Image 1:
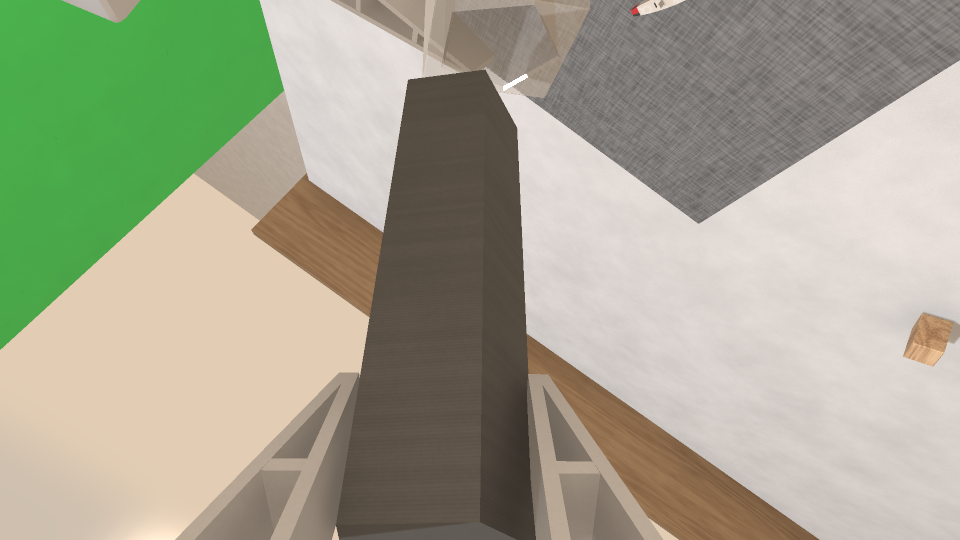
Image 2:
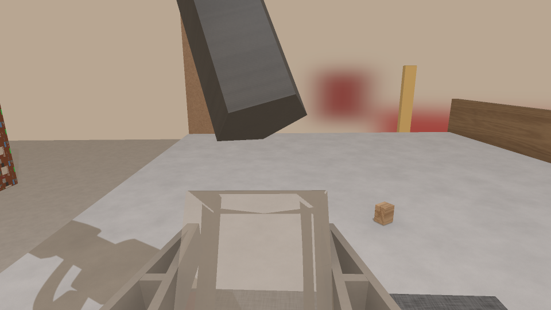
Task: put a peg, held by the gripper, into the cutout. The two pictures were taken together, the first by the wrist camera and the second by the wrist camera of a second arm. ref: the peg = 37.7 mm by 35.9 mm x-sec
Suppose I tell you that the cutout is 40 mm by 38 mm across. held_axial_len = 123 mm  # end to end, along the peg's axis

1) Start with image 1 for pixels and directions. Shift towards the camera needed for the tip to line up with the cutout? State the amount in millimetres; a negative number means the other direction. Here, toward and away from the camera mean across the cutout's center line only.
-1.8
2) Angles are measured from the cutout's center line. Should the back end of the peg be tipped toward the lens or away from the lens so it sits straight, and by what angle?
Away from the lens, 18.6°
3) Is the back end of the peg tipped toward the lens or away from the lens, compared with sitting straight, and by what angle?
Toward the lens, 18.6°
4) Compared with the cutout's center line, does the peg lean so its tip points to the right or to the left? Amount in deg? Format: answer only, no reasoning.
0.9° right
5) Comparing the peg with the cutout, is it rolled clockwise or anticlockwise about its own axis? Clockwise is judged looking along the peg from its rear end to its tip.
Anticlockwise
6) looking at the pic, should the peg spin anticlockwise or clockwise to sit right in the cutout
clockwise
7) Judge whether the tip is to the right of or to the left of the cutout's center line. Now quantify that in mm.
13.9 mm left
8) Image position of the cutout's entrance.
[498, 49]
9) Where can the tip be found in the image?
[456, 119]
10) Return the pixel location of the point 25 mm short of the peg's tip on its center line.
[452, 172]
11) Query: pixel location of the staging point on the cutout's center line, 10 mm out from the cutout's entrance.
[499, 74]
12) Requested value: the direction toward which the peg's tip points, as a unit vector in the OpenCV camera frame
[0.01, -0.80, 0.61]
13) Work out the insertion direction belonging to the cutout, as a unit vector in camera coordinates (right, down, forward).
[0.00, -0.95, 0.32]
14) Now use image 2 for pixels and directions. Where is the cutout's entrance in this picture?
[261, 204]
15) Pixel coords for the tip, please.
[262, 122]
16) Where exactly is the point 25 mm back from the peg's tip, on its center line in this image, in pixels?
[244, 66]
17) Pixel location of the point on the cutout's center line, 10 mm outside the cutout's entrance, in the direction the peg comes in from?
[261, 179]
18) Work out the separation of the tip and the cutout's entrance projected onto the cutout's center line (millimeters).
28.7
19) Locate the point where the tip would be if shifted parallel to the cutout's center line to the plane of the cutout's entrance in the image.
[261, 196]
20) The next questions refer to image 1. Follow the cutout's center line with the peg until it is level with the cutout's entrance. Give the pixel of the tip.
[457, 45]
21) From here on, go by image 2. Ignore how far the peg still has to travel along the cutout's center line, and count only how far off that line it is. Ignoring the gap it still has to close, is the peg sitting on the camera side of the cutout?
Yes
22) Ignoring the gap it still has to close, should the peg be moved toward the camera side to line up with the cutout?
No
